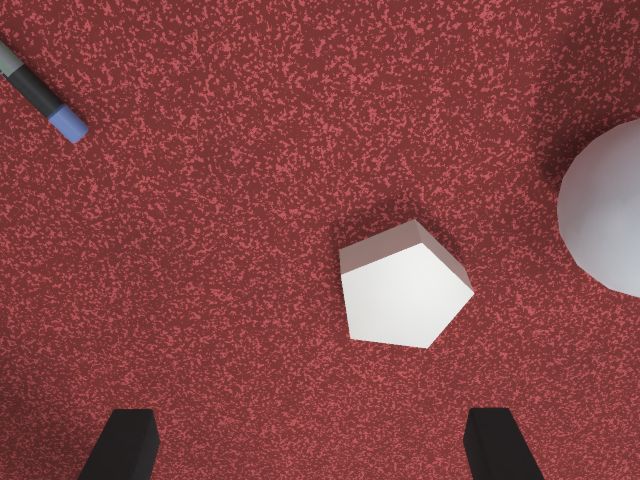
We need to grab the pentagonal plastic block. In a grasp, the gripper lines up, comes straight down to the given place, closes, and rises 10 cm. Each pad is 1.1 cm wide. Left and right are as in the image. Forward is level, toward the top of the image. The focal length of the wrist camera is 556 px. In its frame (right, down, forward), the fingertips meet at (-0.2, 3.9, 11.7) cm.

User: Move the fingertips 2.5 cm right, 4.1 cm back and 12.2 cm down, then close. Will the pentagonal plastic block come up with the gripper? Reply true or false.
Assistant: false

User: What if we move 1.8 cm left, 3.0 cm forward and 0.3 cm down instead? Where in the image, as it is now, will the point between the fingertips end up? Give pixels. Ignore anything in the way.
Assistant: (215, 309)

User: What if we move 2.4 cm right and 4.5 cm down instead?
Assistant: (397, 292)

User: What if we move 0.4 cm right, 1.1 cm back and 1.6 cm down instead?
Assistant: (328, 402)
